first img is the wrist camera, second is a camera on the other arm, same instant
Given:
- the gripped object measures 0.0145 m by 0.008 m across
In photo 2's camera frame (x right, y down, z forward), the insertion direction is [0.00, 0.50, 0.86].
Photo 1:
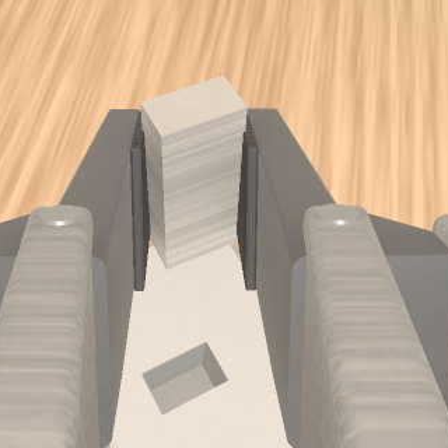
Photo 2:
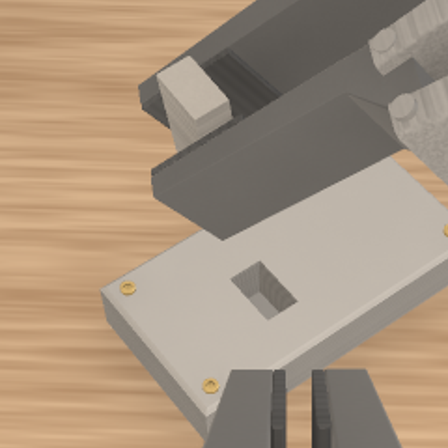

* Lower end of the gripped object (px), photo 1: x=193, y=239
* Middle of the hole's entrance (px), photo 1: x=184, y=377
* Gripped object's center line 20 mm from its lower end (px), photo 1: x=193, y=170
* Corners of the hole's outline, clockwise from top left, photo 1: x=141, y=373, x=206, y=341, x=228, y=380, x=162, y=415
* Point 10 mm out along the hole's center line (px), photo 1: x=187, y=360
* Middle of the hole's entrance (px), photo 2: x=263, y=290
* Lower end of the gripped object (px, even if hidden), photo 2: x=216, y=193
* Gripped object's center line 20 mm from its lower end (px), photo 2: x=203, y=137
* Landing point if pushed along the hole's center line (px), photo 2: x=221, y=297
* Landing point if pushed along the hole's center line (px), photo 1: x=182, y=328
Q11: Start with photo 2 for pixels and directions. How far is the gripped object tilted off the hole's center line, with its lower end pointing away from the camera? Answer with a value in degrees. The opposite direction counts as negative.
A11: 4.2
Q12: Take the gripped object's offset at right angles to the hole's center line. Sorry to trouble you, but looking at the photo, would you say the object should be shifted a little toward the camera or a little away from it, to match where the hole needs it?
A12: away
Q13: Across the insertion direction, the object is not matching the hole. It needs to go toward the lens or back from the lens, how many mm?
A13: Back from the lens, 2 mm.
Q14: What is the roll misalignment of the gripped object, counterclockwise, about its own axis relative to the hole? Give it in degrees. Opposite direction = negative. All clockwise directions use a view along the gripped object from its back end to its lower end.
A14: -3.4
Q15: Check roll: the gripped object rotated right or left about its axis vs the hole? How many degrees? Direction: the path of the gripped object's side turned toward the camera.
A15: 3.4° left
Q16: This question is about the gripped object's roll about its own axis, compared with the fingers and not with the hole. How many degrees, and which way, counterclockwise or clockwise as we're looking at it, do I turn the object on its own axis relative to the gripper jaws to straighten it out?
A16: 25.0 degrees clockwise
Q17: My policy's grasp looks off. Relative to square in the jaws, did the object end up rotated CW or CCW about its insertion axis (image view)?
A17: CCW
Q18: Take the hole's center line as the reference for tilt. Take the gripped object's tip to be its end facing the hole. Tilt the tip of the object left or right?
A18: Left
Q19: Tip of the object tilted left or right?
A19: Right
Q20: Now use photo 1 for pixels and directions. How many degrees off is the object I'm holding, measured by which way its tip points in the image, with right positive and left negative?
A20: 4.2°
